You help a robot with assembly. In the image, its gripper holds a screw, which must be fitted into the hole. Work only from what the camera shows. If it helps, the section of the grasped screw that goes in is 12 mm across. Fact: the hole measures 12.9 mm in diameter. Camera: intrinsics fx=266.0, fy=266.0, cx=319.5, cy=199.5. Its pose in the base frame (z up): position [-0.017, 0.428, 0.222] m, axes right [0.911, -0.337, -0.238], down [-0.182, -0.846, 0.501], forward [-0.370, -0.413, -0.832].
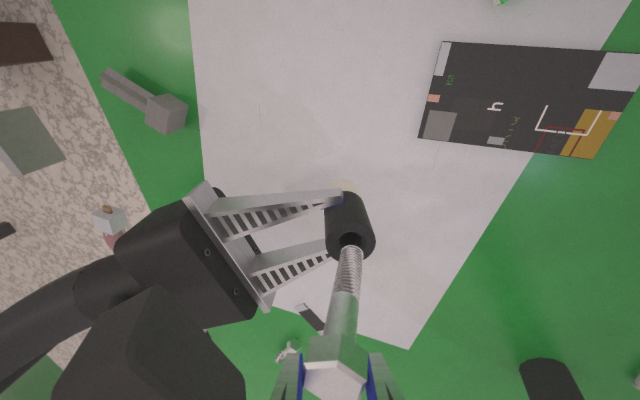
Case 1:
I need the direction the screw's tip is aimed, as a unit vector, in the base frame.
[-0.07, -0.07, -1.00]

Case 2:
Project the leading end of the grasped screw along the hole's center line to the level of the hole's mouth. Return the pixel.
[350, 246]

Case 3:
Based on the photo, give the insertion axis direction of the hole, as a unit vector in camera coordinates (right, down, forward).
[-0.01, -0.44, 0.90]

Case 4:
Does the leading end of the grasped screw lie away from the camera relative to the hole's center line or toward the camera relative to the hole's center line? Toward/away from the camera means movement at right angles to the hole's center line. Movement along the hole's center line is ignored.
Away

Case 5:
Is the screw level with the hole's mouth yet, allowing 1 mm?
No

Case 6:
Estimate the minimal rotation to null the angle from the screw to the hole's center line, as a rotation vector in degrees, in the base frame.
[4, 11, -1]

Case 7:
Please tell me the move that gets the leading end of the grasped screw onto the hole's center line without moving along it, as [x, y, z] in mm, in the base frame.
[0.5, 1.6, -0.1]

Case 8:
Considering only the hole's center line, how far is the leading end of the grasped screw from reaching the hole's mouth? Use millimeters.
6 mm

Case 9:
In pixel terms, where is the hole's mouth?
[350, 244]

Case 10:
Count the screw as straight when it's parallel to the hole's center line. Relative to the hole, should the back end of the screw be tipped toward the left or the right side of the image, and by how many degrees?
Toward the right side, 12 degrees

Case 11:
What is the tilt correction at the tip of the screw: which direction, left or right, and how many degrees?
Left, 12°

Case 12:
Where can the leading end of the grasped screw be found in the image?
[352, 253]

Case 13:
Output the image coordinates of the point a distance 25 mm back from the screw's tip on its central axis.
[346, 289]

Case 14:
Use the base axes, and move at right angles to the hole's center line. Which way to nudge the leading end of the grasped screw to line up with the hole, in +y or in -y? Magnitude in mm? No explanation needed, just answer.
2 mm +y

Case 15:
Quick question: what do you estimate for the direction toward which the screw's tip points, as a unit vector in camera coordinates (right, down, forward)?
[0.20, -0.43, 0.88]

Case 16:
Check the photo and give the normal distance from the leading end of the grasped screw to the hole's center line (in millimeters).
2
